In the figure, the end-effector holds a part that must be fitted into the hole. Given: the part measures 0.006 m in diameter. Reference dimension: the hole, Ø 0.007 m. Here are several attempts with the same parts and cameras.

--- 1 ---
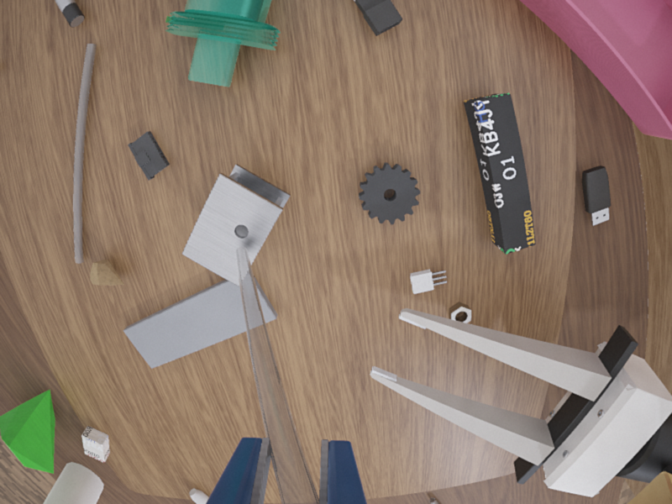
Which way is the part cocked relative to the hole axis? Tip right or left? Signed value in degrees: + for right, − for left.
-17
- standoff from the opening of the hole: 6.2 mm

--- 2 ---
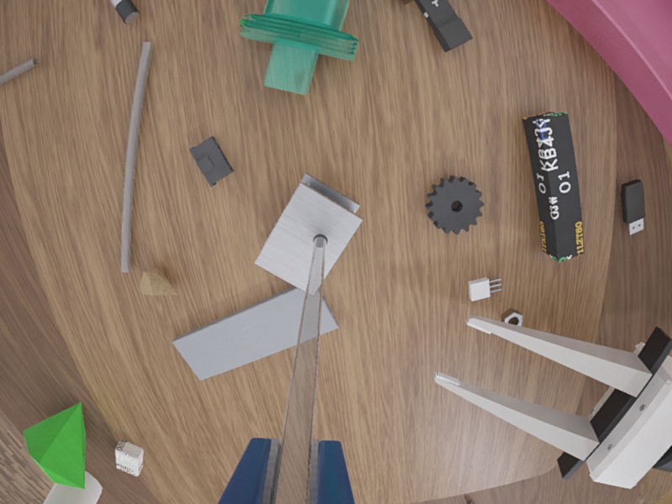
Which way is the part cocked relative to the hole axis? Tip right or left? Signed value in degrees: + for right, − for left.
0
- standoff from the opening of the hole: 2.1 mm

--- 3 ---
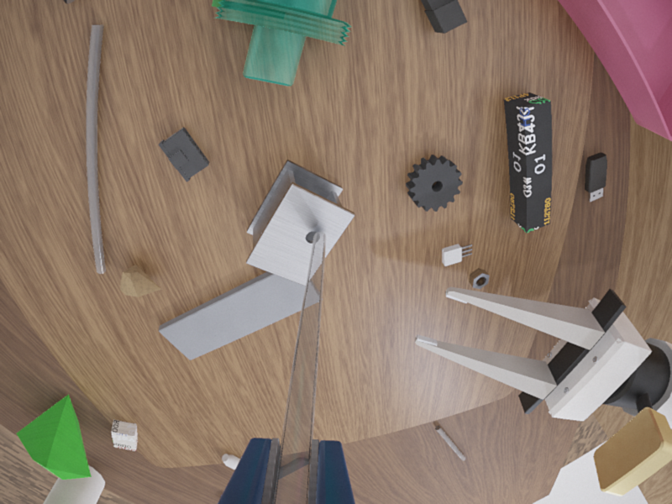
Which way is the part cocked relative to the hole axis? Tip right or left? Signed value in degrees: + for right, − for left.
8
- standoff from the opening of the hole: 3.3 mm

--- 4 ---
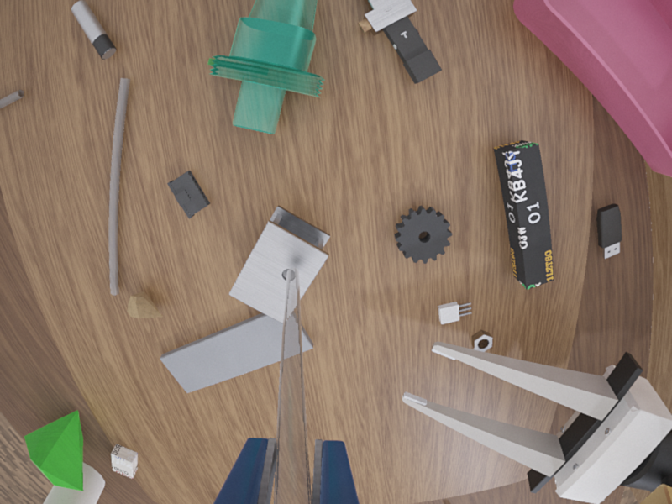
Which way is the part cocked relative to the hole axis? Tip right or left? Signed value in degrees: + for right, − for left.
-3
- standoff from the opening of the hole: 7.5 mm

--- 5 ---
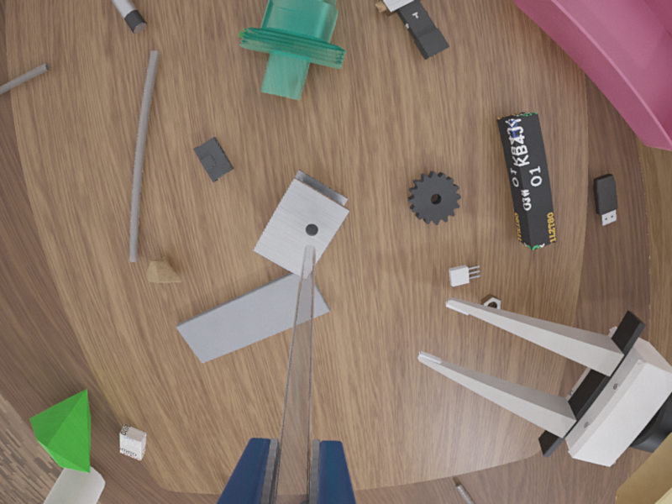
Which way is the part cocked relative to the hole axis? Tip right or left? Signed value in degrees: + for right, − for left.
-1
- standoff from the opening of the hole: 25.1 mm

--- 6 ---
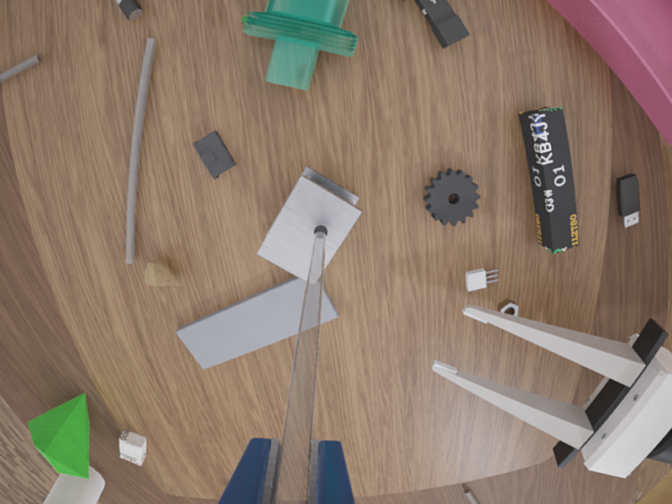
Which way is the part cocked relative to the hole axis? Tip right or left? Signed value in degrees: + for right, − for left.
0
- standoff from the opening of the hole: 8.9 mm
